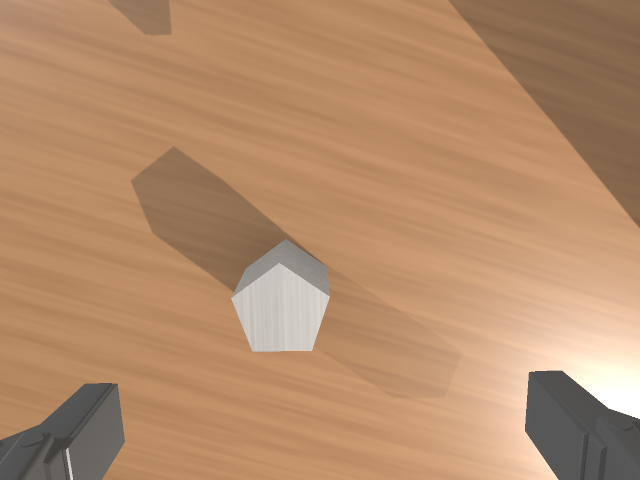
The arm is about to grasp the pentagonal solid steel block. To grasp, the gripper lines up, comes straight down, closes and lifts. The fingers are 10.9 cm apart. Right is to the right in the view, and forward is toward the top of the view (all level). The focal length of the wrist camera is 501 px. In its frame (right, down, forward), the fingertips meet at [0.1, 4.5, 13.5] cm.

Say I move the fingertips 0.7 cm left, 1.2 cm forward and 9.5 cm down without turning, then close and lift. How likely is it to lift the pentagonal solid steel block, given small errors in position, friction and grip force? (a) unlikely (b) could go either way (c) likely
c

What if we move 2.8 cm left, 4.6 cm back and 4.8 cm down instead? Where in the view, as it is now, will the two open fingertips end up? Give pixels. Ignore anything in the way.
[108, 450] and [392, 442]
